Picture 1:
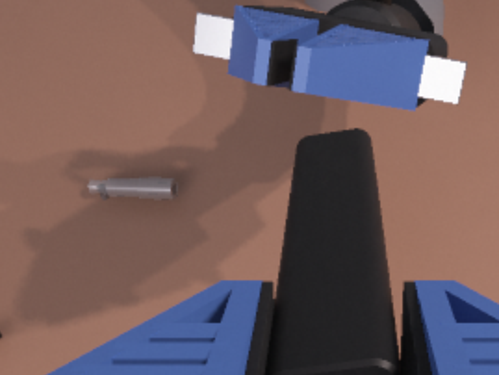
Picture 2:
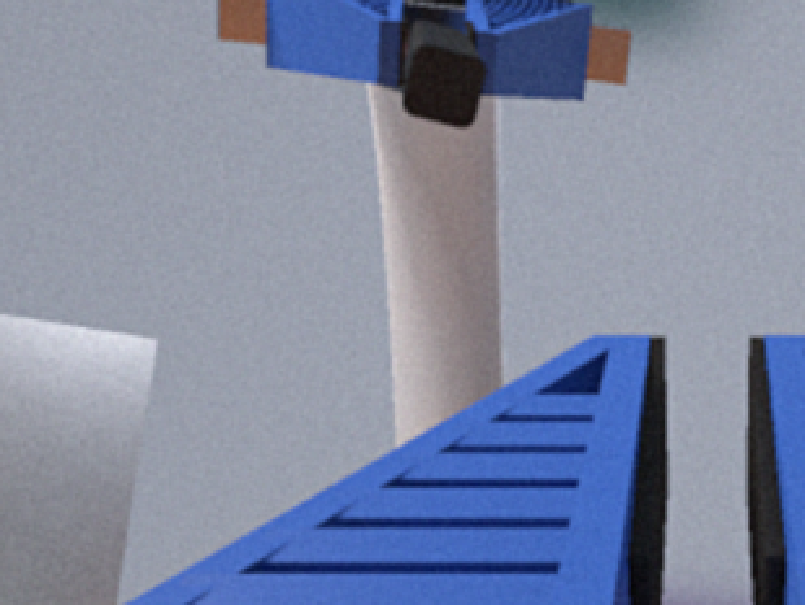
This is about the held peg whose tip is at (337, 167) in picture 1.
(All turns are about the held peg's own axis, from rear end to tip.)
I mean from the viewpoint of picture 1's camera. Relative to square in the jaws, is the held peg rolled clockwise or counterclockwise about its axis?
counterclockwise
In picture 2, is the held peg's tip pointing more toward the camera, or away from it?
toward
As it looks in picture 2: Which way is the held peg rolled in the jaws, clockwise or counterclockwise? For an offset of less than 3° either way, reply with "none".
clockwise
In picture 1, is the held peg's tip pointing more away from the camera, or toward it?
away
